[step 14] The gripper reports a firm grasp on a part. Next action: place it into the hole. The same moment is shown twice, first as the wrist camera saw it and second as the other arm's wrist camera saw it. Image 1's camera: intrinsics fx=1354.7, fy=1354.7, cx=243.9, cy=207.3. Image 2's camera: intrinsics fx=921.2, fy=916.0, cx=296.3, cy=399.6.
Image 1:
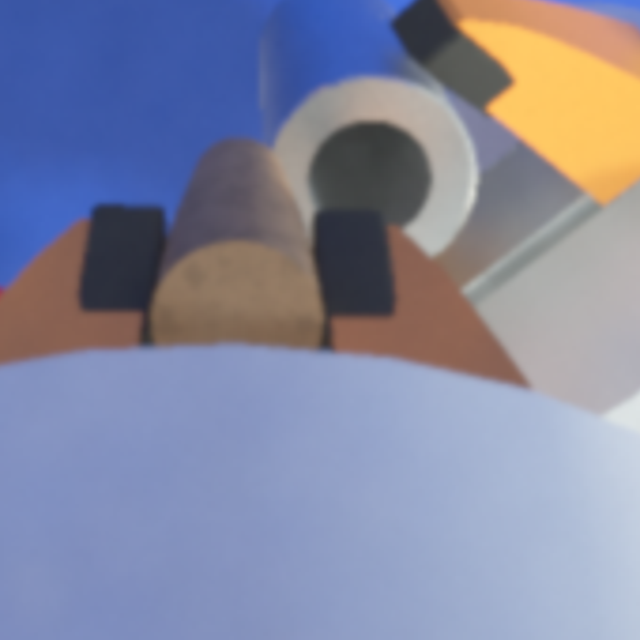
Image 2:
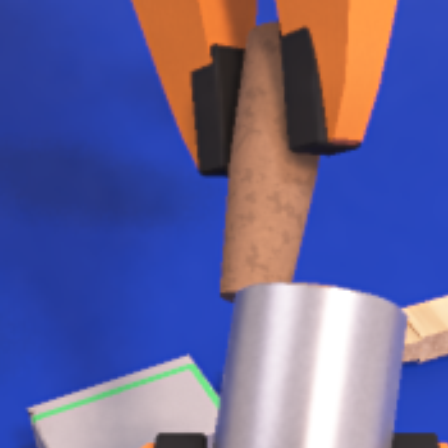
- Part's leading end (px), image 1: (238, 180)
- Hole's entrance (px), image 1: (369, 180)
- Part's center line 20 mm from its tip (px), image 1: (238, 246)
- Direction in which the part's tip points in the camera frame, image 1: [0.00, -0.30, 0.95]
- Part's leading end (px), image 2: (253, 300)
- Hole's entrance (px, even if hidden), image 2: (321, 305)
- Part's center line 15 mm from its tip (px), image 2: (269, 196)
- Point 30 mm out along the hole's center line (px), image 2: (352, 81)
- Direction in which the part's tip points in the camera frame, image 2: [-0.14, 0.98, -0.12]
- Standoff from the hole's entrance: 1.5 mm
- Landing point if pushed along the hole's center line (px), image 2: (251, 311)
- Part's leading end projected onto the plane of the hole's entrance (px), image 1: (238, 176)

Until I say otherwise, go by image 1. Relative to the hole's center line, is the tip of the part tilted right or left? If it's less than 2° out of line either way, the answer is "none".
none

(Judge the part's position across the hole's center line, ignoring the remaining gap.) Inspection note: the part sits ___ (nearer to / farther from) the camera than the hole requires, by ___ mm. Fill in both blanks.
Nearer to, 2.3 mm
